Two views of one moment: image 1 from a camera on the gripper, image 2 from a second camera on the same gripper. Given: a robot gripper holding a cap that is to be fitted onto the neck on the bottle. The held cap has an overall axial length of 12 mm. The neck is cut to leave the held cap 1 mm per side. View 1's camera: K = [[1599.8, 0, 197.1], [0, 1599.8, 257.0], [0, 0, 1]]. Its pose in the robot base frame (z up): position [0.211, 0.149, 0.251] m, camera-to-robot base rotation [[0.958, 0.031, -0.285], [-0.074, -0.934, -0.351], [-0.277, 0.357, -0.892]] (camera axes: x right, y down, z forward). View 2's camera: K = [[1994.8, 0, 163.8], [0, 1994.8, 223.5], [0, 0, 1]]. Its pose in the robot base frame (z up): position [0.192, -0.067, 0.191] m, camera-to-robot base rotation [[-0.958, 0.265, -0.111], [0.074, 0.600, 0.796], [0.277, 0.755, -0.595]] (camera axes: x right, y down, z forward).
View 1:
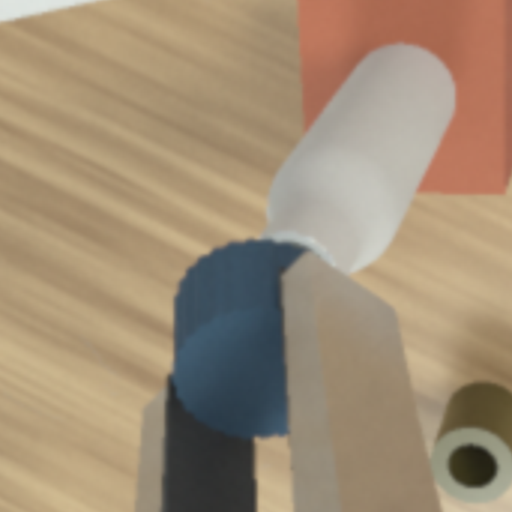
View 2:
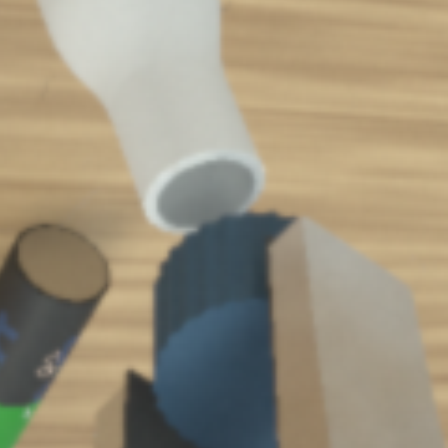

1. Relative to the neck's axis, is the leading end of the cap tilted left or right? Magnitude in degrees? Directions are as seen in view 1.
16° left
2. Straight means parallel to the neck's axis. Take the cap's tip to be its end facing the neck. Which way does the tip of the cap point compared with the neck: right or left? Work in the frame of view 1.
Left
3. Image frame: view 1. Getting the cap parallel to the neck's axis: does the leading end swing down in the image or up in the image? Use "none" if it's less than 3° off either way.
Down
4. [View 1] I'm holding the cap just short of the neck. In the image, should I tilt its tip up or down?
Down
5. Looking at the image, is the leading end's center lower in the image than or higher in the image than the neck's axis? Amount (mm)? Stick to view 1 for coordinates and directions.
1.3 mm higher
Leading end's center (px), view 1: [256, 304]
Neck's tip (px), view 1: [290, 279]
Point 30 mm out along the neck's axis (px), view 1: [223, 387]
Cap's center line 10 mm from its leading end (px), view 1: [258, 362]
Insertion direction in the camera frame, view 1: [0.28, -0.36, 0.89]
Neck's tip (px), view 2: [205, 194]
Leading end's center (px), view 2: [255, 293]
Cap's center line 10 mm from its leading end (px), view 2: [259, 365]
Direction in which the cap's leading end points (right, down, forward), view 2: [0.00, -0.60, 0.80]
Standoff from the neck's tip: 11.3 mm
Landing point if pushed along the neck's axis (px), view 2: [218, 199]
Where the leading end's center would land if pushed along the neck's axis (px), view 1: [279, 268]
